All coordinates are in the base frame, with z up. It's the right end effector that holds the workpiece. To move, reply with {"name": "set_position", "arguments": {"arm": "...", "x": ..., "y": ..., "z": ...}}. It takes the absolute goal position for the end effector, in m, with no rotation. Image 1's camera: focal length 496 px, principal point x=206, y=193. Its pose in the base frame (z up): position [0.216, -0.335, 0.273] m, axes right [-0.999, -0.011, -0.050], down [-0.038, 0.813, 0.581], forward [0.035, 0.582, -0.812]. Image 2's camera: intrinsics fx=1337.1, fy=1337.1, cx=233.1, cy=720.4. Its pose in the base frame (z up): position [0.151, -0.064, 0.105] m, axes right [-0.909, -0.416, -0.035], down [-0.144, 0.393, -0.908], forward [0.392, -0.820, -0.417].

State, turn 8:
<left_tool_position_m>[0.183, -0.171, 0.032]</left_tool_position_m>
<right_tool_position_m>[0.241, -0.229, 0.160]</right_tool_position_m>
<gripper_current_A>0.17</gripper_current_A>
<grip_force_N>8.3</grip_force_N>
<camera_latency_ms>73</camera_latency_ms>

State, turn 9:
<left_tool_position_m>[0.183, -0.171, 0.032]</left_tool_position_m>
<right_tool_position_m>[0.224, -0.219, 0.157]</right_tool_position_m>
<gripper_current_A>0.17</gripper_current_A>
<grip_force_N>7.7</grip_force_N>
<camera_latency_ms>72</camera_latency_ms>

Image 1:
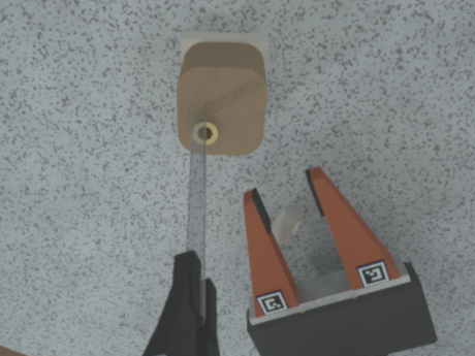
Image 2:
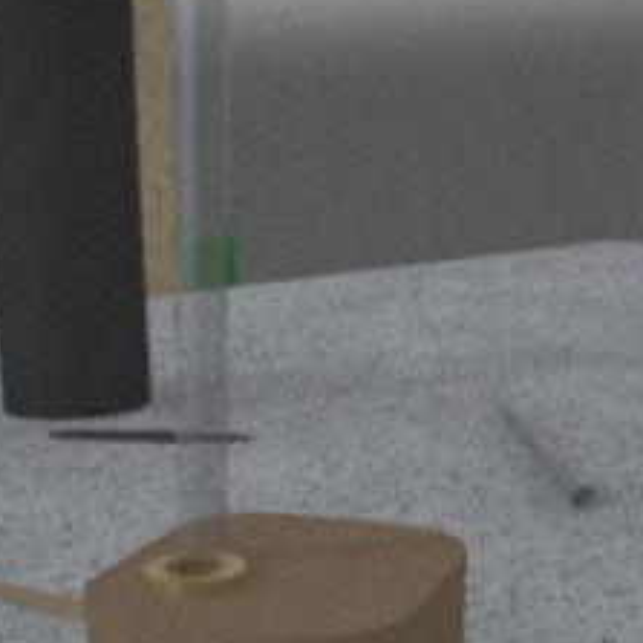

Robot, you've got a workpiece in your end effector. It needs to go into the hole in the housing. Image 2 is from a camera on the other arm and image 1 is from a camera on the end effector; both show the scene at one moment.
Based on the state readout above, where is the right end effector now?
[0.224, -0.219, 0.157]

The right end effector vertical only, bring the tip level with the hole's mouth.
{"name": "set_position", "arguments": {"arm": "right", "x": 0.224, "y": -0.219, "z": 0.156}}

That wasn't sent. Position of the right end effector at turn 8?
[0.241, -0.229, 0.160]

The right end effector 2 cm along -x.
{"name": "set_position", "arguments": {"arm": "right", "x": 0.204, "y": -0.219, "z": 0.157}}
